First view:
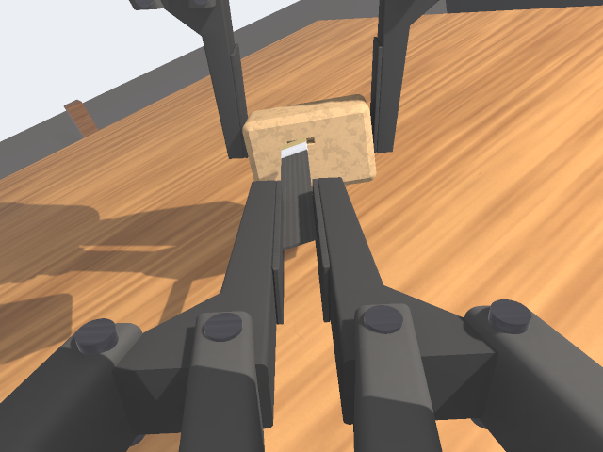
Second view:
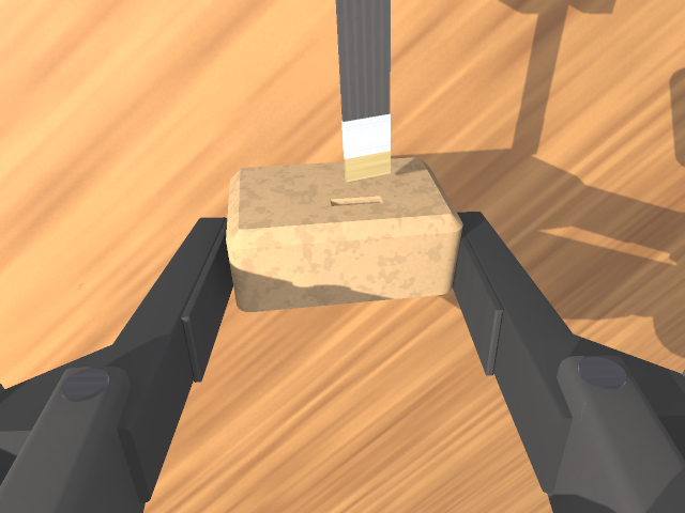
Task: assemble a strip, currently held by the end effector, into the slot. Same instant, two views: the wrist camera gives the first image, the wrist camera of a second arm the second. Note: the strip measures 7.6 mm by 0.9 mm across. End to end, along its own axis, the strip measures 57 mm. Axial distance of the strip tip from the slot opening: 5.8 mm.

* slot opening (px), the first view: (300, 142)
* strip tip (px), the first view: (293, 142)
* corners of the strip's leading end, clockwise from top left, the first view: (281, 145), (305, 137), (306, 139), (282, 148)
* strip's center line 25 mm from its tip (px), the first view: (295, 176)
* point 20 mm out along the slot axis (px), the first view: (298, 165)
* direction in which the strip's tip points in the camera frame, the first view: [-0.03, -0.49, 0.87]
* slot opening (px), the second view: (356, 201)
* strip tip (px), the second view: (367, 176)
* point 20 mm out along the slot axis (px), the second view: (358, 85)
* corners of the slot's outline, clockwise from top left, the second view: (331, 200), (379, 196), (380, 201), (332, 205)
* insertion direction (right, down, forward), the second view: [0.00, 0.79, 0.61]
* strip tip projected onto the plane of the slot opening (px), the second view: (366, 206)
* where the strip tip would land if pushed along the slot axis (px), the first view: (294, 137)
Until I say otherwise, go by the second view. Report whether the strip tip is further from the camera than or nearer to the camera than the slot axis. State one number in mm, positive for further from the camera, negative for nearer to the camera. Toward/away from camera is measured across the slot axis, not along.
-2
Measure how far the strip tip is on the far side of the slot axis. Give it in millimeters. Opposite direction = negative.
-2
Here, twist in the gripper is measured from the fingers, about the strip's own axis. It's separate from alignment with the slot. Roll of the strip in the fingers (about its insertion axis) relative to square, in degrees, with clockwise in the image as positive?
-18°
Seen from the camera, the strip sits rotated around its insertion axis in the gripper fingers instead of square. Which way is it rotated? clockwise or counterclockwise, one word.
counterclockwise
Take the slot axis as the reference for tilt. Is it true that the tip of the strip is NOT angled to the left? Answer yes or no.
yes
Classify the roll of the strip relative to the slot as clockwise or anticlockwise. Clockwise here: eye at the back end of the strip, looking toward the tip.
anticlockwise
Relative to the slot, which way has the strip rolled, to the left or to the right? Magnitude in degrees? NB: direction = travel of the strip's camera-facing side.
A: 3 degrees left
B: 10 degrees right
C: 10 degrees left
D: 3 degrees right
B
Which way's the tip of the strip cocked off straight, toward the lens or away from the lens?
Toward
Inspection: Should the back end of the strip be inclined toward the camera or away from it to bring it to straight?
The back end should be inclined 2° toward the camera.
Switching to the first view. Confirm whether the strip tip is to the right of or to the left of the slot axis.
left
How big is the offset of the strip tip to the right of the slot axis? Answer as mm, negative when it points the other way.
-2
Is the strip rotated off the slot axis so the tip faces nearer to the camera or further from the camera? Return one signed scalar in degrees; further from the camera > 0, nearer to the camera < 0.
-1
